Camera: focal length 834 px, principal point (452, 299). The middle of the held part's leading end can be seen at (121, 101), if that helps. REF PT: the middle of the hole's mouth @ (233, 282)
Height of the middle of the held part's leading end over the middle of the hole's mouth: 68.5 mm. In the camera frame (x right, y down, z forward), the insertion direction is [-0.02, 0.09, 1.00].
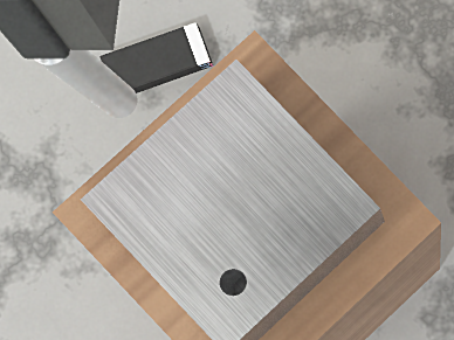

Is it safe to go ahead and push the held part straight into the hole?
No. Shift the held part 6 mm right and 29 mm down in the image. Then slide it straight in.
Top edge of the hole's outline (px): (233, 268)
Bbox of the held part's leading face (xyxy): [107, 88, 135, 115]
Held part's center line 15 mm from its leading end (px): (88, 75)
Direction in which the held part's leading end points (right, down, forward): [0.00, 0.09, 1.00]
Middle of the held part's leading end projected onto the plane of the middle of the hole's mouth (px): (212, 180)
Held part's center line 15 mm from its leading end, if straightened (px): (89, 75)
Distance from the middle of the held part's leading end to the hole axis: 30 mm
